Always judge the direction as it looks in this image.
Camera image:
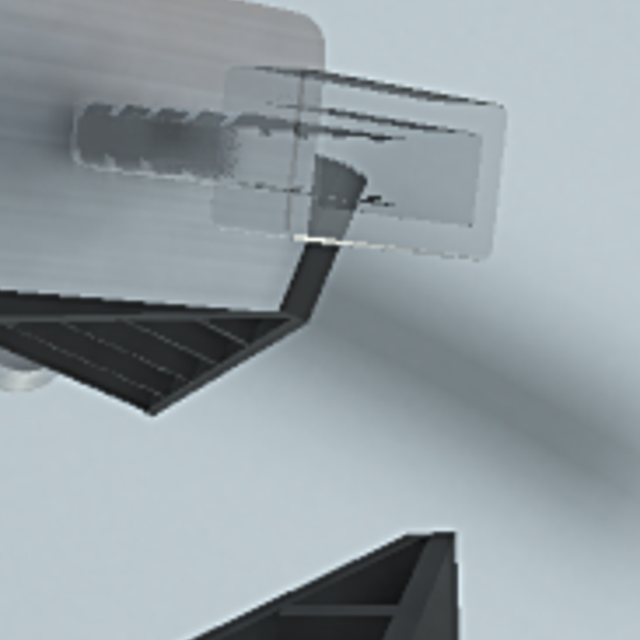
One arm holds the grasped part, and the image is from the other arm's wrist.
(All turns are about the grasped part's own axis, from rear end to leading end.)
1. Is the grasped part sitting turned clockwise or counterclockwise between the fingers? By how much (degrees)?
19° counterclockwise
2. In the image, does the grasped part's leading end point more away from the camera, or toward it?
toward
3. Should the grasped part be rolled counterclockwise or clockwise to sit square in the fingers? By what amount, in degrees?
19° clockwise
